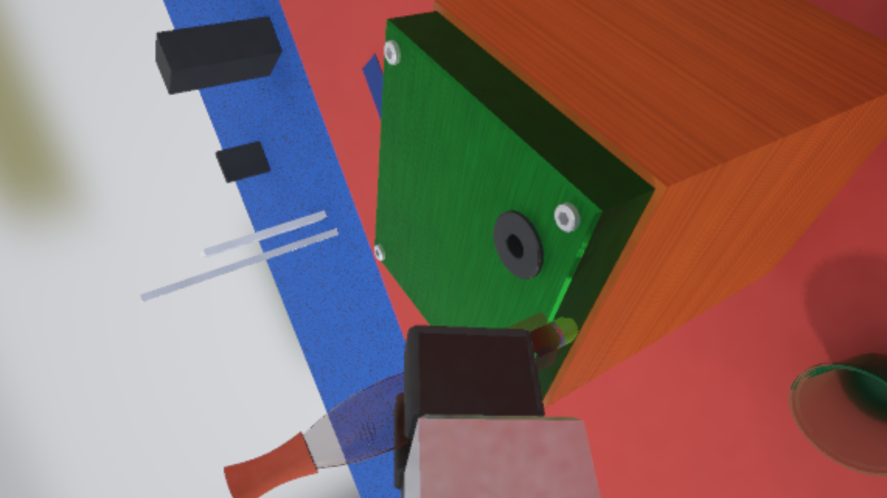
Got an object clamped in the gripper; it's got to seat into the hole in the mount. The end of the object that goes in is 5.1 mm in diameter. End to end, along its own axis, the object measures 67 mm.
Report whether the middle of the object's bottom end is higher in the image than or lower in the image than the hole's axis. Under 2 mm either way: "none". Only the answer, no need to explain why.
lower
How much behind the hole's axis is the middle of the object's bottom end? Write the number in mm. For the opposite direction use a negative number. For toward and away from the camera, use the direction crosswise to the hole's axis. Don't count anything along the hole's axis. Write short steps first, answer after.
Tip at (572, 326), hole at (514, 246)
Gap along the axis ≈ 2.9 mm
Pushed straight in, it lands at (583, 320)
Its miss has a component of 29.5 px toward the viewer
Scale that way ≈ 2.88 px/mm
Offset = 29.5 / 2.88 = 10.2 mm
Final answer: -10.2
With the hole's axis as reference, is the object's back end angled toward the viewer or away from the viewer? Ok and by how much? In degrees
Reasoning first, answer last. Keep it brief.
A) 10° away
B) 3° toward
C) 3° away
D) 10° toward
If it were straight, the object would be seen about 54° from end-on
It's seen about 64° from end-on
Its back end leans 64 - 54 = 10° away from the viewer, so its tip points toward the viewer
Final answer: A
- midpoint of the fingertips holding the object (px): (455, 376)
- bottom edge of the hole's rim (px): (520, 258)
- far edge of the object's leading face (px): (568, 327)
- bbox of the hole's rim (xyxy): [506, 234, 522, 258]
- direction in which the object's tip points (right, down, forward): [0.88, -0.37, 0.29]
